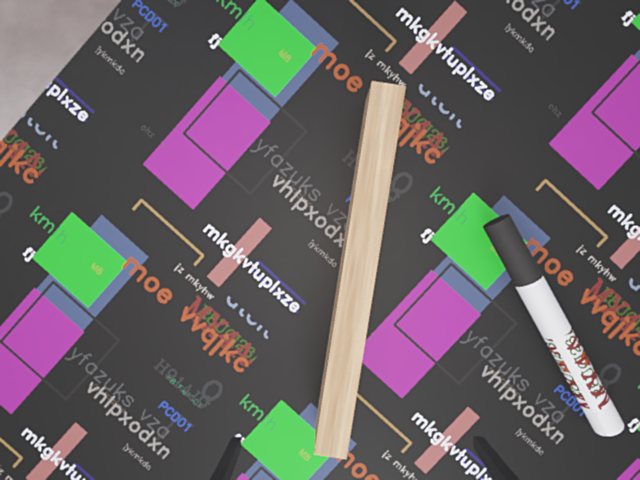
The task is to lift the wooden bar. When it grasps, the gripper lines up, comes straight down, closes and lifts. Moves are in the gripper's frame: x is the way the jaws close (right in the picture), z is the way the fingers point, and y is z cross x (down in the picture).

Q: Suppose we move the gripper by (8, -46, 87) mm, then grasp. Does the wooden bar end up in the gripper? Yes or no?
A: Yes
